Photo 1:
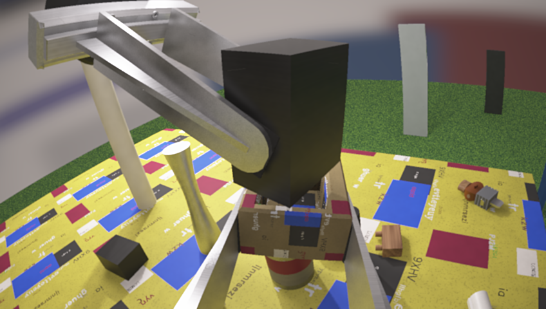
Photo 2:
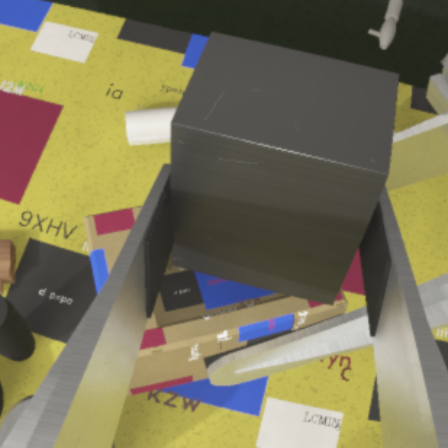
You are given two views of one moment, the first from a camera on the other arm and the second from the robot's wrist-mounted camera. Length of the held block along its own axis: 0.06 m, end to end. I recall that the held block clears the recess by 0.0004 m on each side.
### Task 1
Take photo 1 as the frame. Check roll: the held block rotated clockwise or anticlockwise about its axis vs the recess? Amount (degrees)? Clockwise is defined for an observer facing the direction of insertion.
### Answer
clockwise, 31 deg
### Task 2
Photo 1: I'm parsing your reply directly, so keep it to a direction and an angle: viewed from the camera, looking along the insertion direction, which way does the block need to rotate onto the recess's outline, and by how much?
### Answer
counterclockwise 31°
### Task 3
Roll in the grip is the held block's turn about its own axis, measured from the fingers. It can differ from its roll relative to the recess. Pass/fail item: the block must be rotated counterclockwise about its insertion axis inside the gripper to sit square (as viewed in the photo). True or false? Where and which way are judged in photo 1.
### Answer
True
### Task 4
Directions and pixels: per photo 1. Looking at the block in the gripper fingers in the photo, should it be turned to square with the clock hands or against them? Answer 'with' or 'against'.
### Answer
against
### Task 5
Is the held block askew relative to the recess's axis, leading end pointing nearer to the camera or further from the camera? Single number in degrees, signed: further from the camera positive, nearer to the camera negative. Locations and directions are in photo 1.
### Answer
1
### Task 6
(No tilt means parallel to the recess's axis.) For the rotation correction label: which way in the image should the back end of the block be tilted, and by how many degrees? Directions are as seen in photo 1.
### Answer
Right, 2°
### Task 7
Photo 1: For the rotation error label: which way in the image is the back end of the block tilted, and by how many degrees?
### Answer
Left, 2°
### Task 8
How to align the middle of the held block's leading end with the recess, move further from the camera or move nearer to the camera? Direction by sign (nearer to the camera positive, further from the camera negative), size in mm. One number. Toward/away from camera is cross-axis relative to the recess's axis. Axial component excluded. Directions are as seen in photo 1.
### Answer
-10
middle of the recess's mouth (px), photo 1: [295, 177]
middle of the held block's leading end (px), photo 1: [290, 171]
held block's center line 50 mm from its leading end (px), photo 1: [290, 67]
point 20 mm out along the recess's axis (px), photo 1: [298, 143]
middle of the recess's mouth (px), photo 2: [227, 257]
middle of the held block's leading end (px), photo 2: [264, 240]
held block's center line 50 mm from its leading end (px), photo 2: [287, 125]
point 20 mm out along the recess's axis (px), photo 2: [229, 219]
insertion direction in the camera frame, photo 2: [-0.03, 0.72, 0.69]
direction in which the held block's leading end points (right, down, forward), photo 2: [-0.06, 0.70, 0.71]
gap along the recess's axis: 9 mm
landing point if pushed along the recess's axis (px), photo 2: [261, 257]
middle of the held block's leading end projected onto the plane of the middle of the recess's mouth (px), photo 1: [289, 187]
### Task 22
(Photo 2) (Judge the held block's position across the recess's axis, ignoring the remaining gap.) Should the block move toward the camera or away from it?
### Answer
toward
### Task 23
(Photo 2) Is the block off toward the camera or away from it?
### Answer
away
